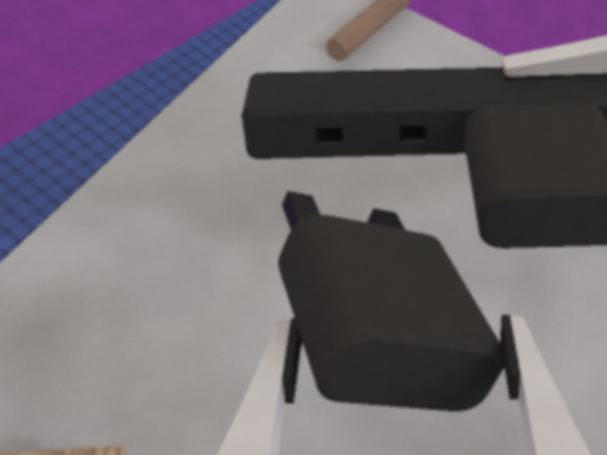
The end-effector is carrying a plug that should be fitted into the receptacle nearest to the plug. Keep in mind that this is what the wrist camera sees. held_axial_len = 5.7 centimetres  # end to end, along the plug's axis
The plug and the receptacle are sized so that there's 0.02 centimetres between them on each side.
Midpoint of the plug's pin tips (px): (339,207)
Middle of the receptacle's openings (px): (371,134)
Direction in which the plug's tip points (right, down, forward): [-0.31, -0.51, 0.80]
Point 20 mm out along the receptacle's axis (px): (371,179)
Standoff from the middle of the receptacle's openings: 31 mm
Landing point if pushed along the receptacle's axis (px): (342,135)

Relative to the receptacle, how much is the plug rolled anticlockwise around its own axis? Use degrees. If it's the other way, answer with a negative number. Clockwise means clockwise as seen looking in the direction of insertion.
-25.5

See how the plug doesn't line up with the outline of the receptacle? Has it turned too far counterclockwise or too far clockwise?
clockwise

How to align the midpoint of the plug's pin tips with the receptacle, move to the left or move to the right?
Right

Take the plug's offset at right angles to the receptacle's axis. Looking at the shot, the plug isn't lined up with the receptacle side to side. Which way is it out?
Left

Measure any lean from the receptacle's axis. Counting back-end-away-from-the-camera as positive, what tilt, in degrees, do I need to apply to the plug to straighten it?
3.9 degrees

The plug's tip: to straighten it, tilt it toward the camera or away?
Toward, by 3.9°.

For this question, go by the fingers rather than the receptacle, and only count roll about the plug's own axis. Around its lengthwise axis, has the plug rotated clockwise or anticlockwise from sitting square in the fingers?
Clockwise

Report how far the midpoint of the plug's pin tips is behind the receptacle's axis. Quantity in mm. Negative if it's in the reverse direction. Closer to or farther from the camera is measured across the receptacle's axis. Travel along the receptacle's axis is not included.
0
